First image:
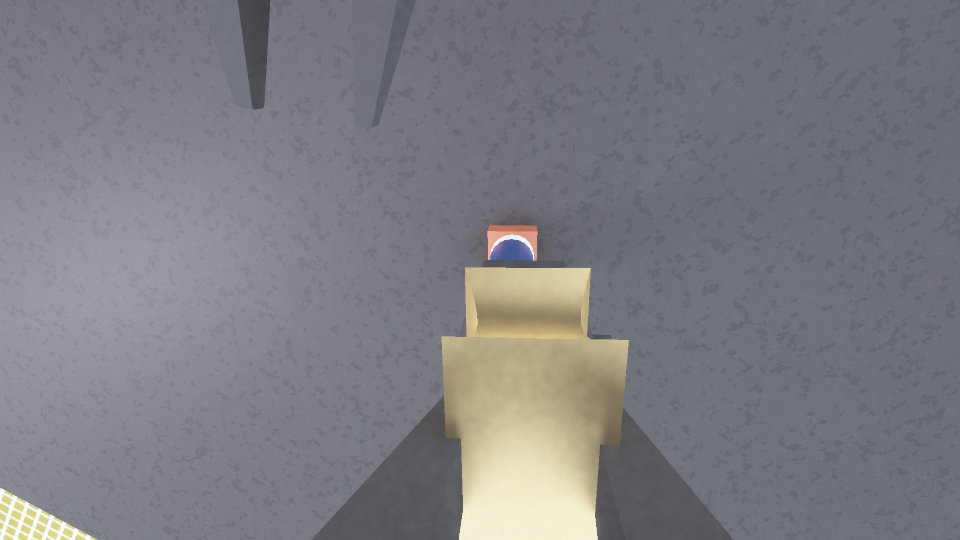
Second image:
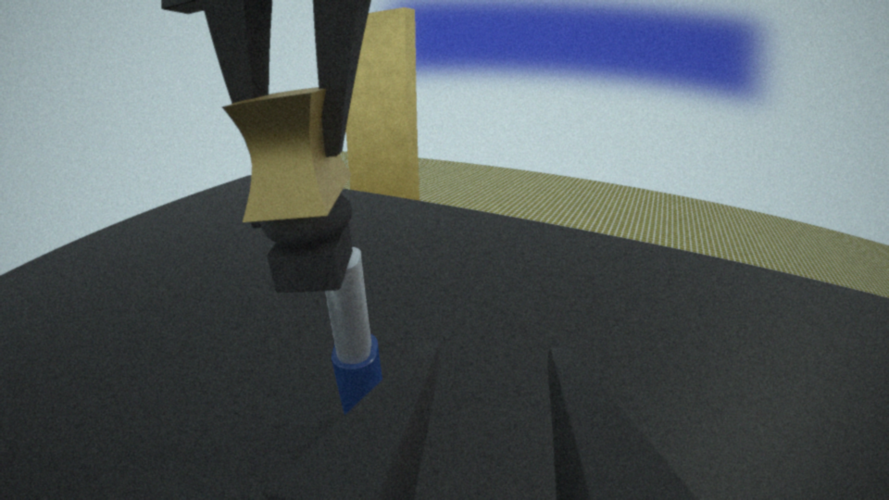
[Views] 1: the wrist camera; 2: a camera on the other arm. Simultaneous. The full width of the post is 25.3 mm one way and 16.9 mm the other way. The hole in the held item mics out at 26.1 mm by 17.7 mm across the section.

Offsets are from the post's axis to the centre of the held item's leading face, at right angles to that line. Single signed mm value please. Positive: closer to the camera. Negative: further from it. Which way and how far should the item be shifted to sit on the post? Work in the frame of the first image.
-18.3
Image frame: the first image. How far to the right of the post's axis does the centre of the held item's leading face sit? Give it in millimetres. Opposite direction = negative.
+6.0
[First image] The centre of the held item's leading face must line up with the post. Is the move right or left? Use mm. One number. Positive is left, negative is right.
+6.0
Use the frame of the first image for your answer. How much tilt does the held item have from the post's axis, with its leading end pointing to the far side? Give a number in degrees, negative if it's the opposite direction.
+1.3
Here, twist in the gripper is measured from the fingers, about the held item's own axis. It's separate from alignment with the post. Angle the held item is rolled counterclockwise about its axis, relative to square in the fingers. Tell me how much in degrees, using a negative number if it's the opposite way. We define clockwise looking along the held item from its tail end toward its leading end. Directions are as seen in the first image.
0.0
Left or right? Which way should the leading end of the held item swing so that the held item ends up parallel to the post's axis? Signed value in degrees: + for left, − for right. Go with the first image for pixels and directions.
-1.6
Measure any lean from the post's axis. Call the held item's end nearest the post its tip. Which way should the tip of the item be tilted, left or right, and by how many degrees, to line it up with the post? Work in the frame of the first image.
Right, 1.6 degrees
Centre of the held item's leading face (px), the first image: (523, 311)
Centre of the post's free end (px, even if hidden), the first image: (502, 354)
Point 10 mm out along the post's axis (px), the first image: (500, 369)
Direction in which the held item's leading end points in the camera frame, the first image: [0.08, -0.29, 0.95]
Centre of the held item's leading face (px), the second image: (316, 270)
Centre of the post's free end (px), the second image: (341, 258)
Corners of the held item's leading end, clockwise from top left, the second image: (297, 253), (353, 249), (340, 290), (274, 293)
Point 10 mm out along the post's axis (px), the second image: (338, 237)
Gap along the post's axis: 3.3 mm
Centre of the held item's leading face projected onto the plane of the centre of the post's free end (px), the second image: (317, 277)
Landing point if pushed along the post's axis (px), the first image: (523, 307)
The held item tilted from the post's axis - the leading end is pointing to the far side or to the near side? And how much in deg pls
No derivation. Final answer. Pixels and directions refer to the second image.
Far side, 0.7°
